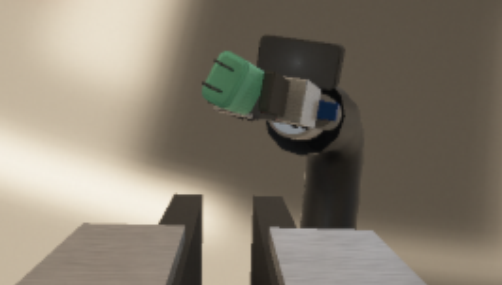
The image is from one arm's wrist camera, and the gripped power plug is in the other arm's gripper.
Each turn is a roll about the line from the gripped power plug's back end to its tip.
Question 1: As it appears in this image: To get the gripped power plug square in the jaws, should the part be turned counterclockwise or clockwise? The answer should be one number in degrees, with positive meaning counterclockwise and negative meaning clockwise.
20
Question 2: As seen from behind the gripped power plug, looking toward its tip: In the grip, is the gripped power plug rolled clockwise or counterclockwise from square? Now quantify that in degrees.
Counterclockwise, 20 degrees
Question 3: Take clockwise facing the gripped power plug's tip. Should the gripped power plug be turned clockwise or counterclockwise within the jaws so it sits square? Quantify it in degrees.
Counterclockwise, 20 degrees
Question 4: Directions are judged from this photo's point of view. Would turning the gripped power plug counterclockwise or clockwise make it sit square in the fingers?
Counterclockwise
